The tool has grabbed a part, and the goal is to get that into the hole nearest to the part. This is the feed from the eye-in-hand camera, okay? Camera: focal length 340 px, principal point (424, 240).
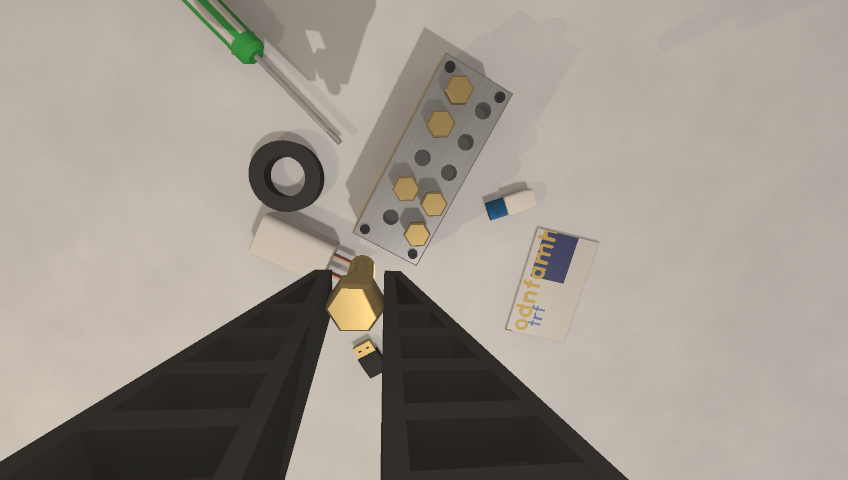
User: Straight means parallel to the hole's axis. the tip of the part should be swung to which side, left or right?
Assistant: right
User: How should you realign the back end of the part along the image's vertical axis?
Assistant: Tilt it up
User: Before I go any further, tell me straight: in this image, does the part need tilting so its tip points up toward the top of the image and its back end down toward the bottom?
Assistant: No
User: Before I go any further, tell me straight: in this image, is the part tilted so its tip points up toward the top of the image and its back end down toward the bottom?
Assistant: Yes
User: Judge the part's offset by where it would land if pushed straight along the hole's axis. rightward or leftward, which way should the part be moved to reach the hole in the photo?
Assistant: rightward
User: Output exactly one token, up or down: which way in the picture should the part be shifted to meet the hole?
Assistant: up
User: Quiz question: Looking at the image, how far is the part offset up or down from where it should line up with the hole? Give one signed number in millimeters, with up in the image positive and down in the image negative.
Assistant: -4 mm
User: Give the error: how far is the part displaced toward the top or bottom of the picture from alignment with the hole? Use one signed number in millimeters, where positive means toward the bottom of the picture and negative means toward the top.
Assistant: +4 mm
